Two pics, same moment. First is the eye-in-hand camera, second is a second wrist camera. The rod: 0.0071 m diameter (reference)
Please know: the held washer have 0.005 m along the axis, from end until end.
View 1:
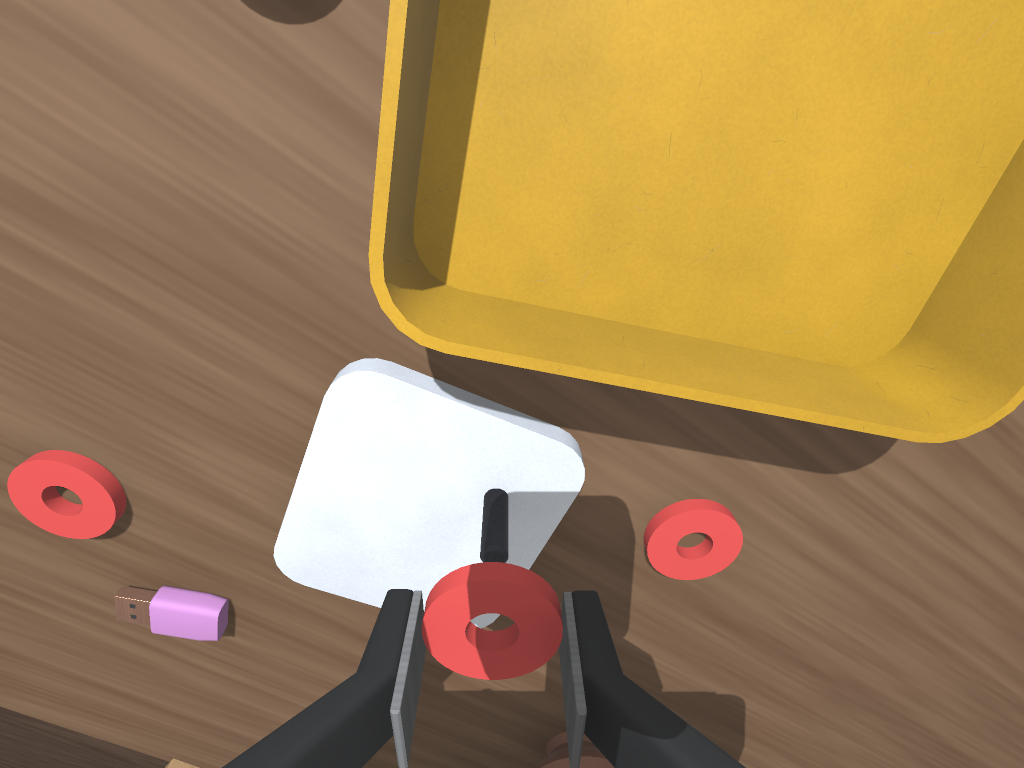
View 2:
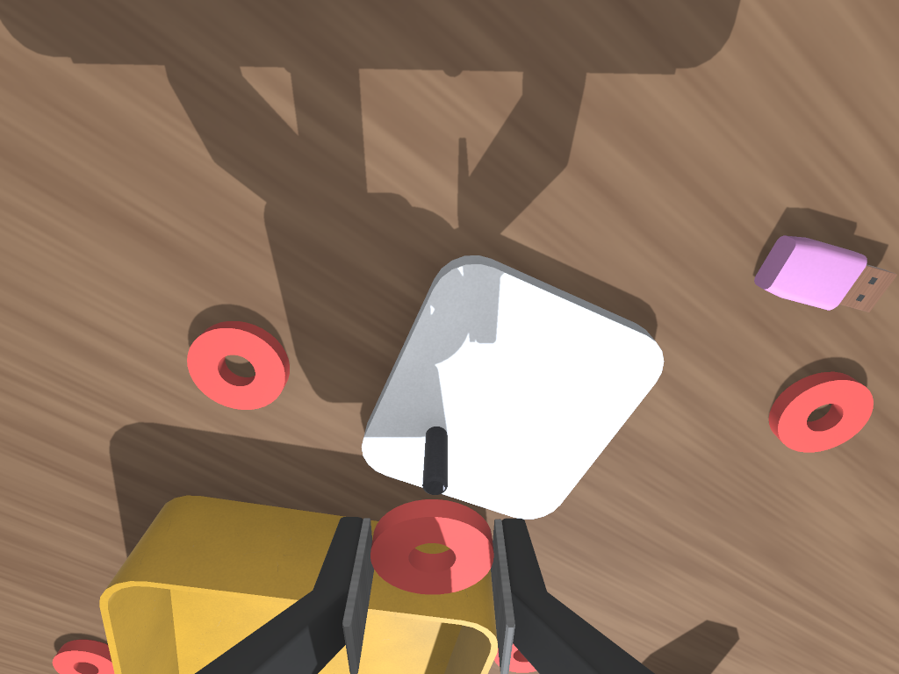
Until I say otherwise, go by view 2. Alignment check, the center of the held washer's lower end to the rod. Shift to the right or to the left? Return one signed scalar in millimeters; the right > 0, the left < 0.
0.2
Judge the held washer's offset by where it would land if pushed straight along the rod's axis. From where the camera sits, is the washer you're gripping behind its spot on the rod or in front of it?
Behind
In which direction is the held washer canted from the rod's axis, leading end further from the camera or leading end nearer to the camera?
Nearer
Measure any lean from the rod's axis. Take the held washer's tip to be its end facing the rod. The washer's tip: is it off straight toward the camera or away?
Toward, by 2°.
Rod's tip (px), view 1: (494, 558)
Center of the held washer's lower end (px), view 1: (493, 612)
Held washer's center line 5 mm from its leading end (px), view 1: (492, 632)
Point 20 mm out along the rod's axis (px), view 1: (491, 629)
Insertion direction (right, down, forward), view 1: [0.00, -0.46, 0.89]
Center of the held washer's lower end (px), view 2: (432, 539)
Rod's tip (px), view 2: (434, 488)
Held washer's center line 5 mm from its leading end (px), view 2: (432, 557)
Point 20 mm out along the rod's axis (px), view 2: (433, 550)
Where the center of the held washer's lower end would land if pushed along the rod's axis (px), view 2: (434, 490)
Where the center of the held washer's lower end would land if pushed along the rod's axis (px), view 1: (494, 556)
